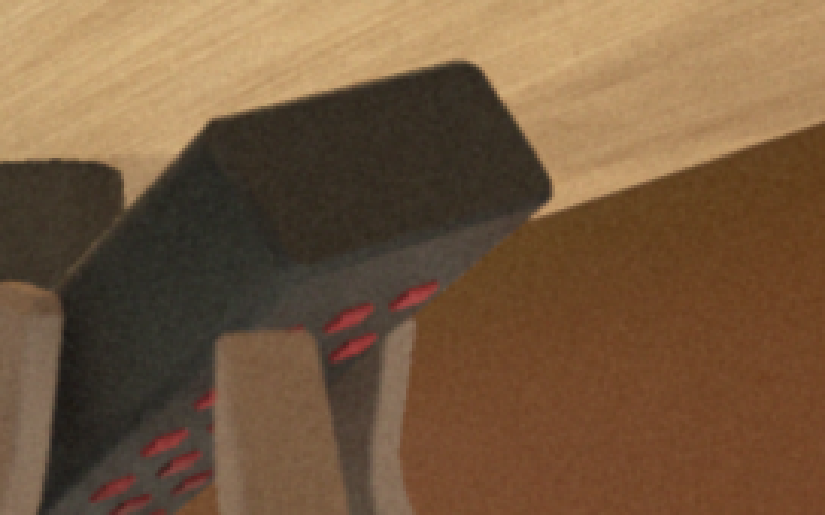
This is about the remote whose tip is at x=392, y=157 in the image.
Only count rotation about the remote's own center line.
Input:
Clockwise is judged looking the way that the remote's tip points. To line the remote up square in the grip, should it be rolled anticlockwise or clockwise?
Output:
Anticlockwise

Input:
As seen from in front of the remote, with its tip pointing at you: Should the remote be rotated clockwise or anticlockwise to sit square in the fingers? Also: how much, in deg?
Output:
Clockwise, 16°
